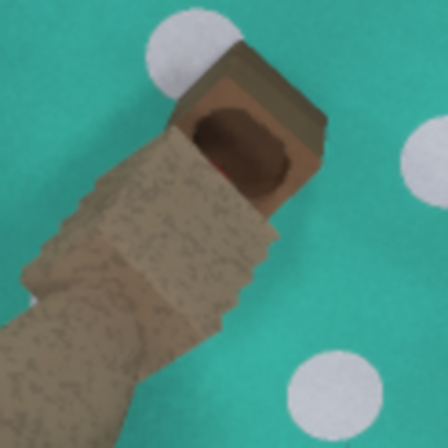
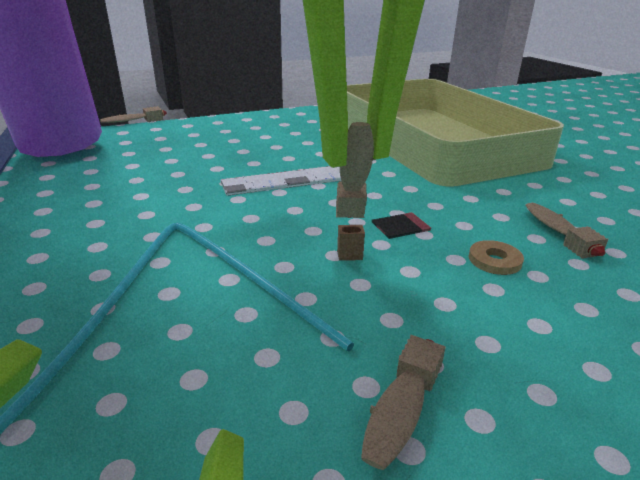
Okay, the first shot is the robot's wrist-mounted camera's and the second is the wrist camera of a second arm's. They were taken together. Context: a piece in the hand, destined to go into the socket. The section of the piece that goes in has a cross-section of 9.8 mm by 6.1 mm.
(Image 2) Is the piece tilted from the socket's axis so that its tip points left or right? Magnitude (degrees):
3 degrees left

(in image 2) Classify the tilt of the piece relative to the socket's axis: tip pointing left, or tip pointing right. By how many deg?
3 degrees left

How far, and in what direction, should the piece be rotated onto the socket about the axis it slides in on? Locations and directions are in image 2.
5 degrees counterclockwise

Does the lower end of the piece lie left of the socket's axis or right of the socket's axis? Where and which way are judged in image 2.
left

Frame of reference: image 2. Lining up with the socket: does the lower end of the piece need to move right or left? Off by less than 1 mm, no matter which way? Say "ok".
right

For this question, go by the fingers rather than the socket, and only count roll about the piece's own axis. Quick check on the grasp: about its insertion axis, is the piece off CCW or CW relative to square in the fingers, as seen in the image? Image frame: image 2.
CW

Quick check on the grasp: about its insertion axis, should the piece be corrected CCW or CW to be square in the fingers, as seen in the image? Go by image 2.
CCW

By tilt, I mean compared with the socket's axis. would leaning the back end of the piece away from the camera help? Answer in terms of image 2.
yes

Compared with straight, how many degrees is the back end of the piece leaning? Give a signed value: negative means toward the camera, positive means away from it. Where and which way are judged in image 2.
-24°

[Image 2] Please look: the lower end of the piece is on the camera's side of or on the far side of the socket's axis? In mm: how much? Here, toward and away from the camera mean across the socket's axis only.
1 mm to the camera's side

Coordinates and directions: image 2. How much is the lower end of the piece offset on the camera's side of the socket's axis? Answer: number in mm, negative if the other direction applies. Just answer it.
1
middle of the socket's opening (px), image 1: [240, 154]
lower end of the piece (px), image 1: [213, 174]
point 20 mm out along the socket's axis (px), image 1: [223, 214]
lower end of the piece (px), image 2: [349, 216]
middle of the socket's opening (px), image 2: [351, 229]
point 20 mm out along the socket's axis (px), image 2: [353, 198]
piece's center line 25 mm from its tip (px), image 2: [352, 186]
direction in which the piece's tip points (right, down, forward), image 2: [-0.03, 0.57, 0.82]
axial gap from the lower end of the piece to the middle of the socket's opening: 9 mm
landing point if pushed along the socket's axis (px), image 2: [348, 229]
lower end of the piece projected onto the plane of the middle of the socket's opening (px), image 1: [221, 148]

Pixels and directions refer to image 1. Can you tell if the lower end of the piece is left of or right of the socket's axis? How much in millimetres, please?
2 mm left

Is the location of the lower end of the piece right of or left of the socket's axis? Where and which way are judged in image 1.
left
